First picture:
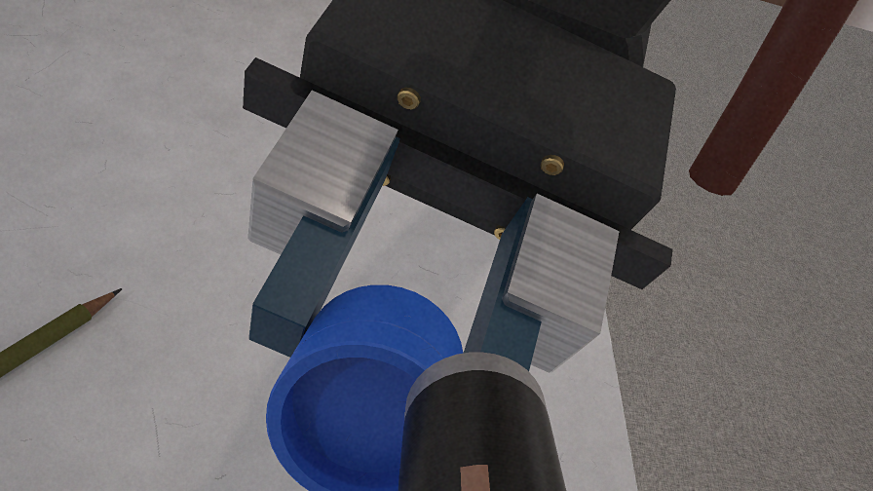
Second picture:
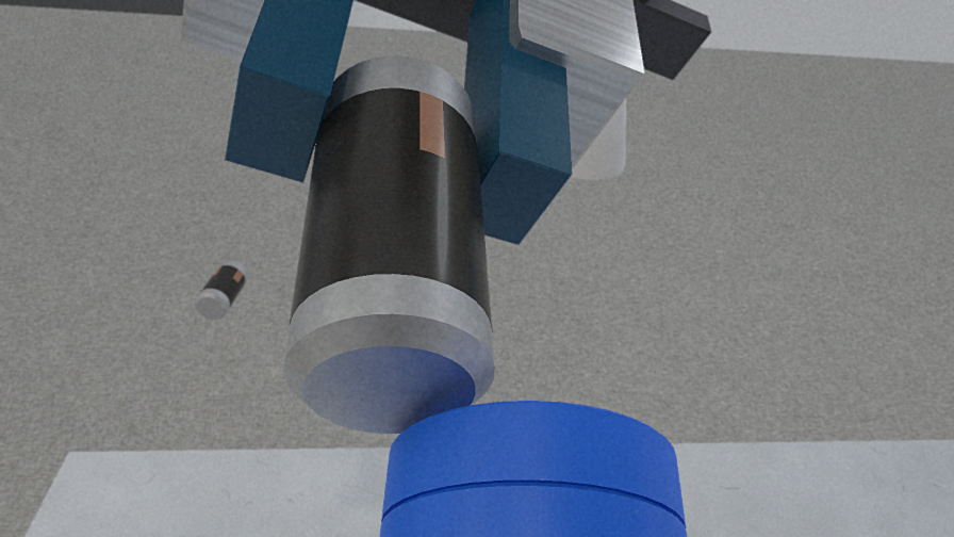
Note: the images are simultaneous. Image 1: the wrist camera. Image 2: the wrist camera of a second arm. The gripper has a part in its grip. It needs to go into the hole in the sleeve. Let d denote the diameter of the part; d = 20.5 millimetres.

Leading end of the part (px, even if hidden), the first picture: [474, 403]
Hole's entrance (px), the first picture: [361, 430]
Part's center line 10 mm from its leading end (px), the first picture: [477, 449]
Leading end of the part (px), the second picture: [390, 394]
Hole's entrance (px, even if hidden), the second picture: [530, 461]
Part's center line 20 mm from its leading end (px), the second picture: [395, 240]
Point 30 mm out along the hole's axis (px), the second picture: [529, 244]
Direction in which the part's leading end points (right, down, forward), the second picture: [0.05, 0.76, -0.64]
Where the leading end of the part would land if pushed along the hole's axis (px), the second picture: [388, 407]
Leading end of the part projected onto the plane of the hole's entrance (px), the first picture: [474, 398]

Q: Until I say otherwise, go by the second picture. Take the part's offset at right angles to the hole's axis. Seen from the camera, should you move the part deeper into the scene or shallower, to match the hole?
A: Deeper

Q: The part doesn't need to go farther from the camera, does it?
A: Yes, it does.

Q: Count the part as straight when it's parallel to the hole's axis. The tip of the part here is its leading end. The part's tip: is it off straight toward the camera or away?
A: Toward, by 4°.

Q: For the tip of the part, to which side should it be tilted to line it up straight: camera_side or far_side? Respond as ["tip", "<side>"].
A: ["tip", "far_side"]

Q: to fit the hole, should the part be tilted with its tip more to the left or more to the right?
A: left

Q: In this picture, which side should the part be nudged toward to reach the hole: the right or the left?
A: It should be nudged toward the right.

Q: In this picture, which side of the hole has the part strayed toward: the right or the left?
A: It has strayed toward the left.

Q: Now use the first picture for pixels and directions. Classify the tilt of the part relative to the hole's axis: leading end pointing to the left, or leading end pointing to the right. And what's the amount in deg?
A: 4° left

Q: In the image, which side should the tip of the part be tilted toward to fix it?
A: Right

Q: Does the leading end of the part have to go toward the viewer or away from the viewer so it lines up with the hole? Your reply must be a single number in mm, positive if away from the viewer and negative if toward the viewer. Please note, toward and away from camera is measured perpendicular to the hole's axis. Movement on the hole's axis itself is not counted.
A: +9

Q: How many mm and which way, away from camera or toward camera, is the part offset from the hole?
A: 9 mm toward the camera.
